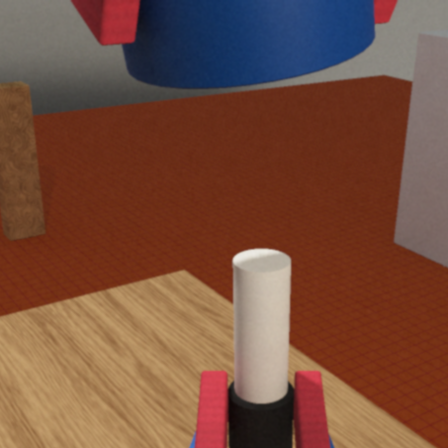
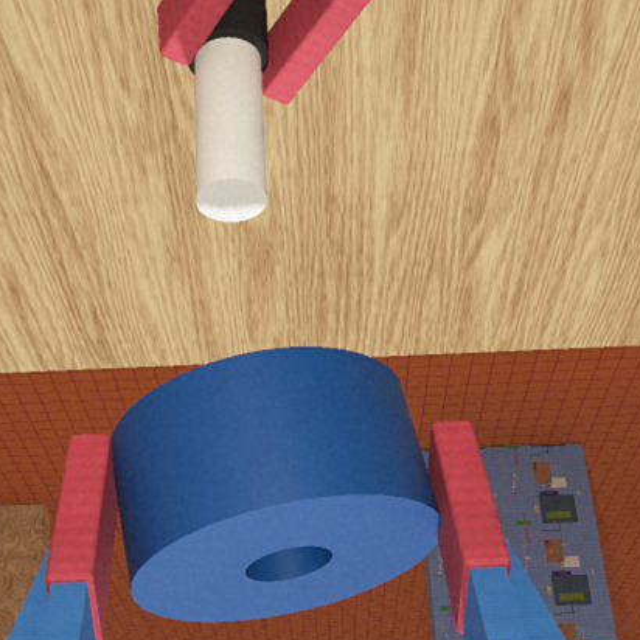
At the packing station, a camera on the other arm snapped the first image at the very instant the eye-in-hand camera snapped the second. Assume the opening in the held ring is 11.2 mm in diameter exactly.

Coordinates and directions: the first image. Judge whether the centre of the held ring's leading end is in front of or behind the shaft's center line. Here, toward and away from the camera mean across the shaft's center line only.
in front

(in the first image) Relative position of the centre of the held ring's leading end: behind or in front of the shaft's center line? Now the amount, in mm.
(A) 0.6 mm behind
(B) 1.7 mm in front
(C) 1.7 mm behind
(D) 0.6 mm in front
B

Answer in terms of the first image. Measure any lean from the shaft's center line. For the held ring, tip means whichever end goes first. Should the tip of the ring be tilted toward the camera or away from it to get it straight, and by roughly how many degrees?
Toward the camera, 6°

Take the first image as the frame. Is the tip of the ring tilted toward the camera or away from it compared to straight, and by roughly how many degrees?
Away from the camera, 6°

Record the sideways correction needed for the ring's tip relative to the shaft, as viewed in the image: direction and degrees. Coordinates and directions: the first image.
Left, 7°

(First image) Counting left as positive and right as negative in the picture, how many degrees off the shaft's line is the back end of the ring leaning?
7°

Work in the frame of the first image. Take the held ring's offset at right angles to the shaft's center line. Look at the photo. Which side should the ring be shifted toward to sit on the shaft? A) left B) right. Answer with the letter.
B
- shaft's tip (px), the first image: (261, 260)
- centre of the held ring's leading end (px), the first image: (249, 49)
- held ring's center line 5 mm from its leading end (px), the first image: (245, 17)
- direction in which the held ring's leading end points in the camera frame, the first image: [0.13, 0.84, 0.53]
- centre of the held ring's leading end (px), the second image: (258, 424)
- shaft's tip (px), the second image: (231, 200)
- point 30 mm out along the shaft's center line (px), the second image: (236, 376)
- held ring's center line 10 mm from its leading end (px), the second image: (273, 492)
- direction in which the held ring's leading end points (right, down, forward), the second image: [-0.20, -0.84, 0.51]
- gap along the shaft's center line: 37.5 mm
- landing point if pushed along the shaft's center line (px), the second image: (250, 198)
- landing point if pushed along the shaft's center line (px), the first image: (250, 264)
